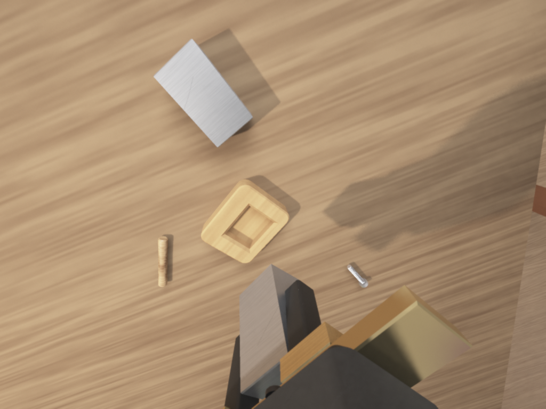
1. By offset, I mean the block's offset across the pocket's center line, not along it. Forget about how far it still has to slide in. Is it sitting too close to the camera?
No
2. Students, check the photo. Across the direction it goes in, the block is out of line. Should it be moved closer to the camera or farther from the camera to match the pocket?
Closer
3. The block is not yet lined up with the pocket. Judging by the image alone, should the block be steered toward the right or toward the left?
Toward the left
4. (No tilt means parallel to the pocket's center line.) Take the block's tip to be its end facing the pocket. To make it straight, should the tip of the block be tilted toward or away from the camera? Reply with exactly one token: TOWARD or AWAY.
AWAY
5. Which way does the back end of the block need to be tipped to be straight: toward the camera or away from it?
The back end needs to be tipped toward the camera.
